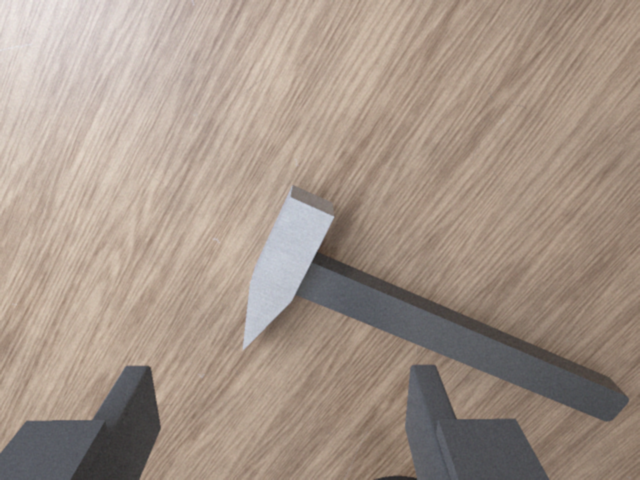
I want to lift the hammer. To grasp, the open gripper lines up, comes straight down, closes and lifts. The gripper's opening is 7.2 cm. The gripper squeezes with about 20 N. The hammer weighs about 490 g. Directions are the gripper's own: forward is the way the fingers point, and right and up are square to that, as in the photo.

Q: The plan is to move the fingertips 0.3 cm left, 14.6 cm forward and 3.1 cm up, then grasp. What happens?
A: A finger catches its edge, and pushes it aside.

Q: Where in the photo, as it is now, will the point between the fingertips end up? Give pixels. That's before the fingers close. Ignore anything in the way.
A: (294, 173)

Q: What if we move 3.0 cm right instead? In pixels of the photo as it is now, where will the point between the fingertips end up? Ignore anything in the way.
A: (387, 395)

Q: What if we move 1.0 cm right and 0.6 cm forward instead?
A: (317, 382)

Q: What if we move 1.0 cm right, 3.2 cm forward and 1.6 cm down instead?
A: (317, 371)

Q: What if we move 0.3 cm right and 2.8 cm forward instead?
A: (297, 339)
